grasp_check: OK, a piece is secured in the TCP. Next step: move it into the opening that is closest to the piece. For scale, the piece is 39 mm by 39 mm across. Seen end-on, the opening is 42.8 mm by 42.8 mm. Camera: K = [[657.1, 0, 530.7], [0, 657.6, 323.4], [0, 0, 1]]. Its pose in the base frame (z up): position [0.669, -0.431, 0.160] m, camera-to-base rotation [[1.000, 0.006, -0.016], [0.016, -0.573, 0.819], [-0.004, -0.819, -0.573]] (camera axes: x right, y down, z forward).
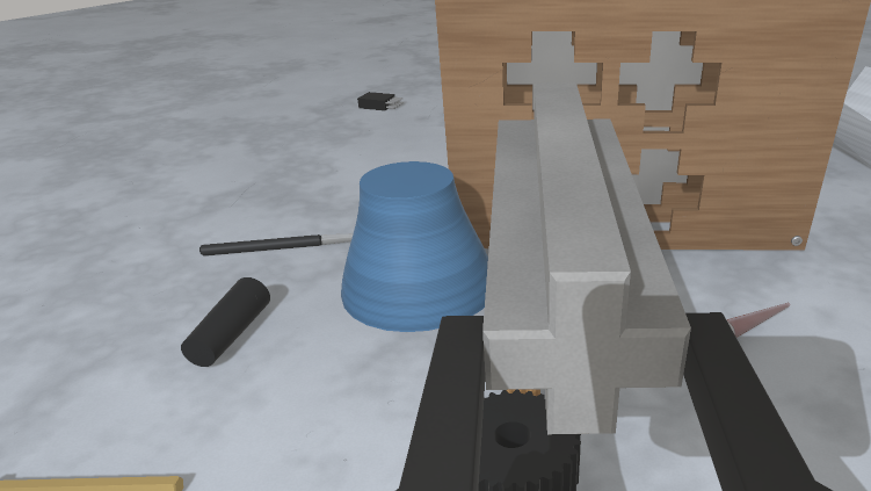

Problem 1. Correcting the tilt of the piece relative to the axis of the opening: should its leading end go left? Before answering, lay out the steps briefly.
Leading end at (554, 138)
50 mm back along its center line: (562, 195)
If it were straight, that would be at (556, 197)
The difference has a component of 6.0 px right
At about 3.41 px/mm, that's 6.0 / 3.41 = 1.8 mm
Its tail end leans asin(1.8 / 50) = 2° that way, so its leading end points left
So: no

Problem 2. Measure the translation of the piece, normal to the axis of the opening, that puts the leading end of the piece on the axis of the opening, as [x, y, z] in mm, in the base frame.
[0.0, 0.0, 2.1]

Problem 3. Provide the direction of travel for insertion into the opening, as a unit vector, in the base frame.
[0.00, 1.00, 0.00]

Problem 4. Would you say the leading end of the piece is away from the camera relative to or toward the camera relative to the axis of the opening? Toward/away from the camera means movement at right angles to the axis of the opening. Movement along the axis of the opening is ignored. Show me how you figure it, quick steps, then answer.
Leading end at (554, 138), opening at (552, 84)
Gap along the axis ≈ 62.4 mm
Pushed straight in, it lands at (552, 89)
Its miss has a component of 5.0 px away from the camera
Scale that way ≈ 2.37 px/mm
Offset = 5.0 / 2.37 = 2.1 mm
So: away

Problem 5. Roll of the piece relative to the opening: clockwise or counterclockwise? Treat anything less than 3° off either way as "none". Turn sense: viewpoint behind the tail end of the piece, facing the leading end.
none

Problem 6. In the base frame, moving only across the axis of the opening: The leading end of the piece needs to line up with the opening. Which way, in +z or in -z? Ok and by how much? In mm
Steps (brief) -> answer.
Move right ≈ 0.1 mm, along [1.00, 0.00, 0.05]
Move away from the camera ≈ -2.1 mm, along [0.05, 0.00, -1.00]
z: 0.1 × 0.05 + -2.1 × -1.0 = 2.1 mm
So: 2.1 mm +z

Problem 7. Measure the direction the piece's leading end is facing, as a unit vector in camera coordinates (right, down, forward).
[-0.02, -0.56, 0.83]

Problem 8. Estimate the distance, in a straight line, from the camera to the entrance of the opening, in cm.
30.2 cm

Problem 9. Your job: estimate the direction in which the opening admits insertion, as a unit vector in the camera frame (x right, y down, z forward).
[0.02, -0.57, 0.82]

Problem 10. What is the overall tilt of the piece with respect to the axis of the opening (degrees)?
2
